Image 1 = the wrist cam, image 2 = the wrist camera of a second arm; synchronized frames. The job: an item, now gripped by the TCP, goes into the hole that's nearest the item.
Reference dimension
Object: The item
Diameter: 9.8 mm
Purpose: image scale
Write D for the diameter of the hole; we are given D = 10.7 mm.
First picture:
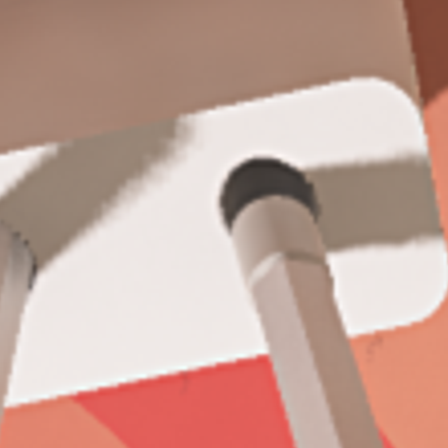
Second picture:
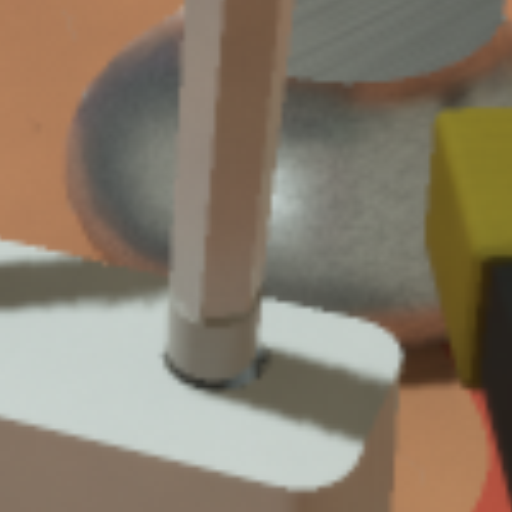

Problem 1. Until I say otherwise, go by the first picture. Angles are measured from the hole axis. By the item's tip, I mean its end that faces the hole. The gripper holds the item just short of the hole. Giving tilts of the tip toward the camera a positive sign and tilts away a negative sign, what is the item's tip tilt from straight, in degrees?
+10°
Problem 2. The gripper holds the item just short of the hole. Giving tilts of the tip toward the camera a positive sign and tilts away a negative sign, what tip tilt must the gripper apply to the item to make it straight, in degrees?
-10°
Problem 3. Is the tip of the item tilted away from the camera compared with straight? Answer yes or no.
no
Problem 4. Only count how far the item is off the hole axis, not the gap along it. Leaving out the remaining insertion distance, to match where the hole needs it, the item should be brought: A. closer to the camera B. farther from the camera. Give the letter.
A
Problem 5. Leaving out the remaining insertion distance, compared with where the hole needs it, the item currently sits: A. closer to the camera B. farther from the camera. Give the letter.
B
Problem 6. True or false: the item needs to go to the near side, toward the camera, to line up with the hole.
True
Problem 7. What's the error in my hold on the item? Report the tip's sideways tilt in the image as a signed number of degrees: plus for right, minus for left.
-11°
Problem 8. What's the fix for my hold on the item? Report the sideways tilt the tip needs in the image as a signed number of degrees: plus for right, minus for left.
11°
